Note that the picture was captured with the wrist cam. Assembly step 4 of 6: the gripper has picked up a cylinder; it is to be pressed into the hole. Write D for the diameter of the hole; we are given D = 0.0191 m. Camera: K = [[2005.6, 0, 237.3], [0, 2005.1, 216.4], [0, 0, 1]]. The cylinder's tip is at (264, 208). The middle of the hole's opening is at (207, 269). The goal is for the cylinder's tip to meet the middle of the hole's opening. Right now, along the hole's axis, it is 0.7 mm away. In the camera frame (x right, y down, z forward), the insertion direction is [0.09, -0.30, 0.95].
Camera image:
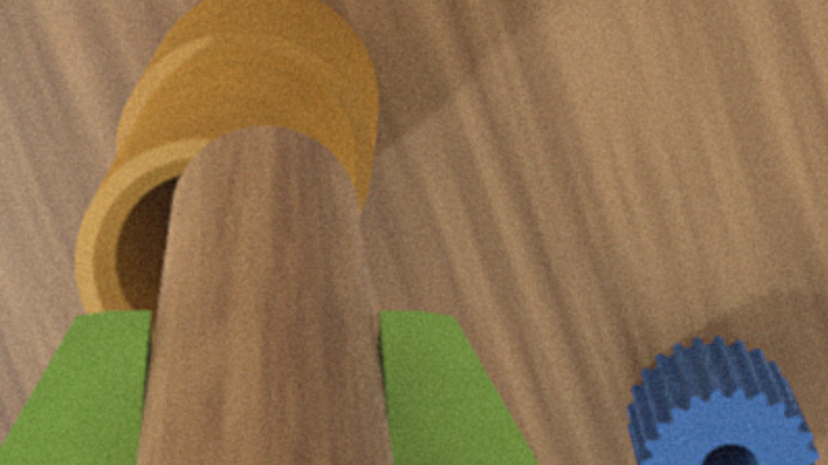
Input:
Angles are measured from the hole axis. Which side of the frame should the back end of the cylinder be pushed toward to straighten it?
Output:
Left

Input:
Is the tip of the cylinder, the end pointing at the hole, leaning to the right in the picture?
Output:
No

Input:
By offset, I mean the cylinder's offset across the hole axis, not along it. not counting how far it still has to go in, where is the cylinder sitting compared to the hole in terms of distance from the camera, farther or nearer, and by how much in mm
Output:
nearer, 8 mm

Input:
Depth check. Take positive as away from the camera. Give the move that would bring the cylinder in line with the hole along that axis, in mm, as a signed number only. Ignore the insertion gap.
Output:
+8
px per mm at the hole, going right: 10.1
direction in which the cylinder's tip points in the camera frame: [0.01, -0.32, 0.95]
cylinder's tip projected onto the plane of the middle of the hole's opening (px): (265, 206)
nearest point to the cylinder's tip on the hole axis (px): (207, 271)
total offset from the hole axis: 9 mm
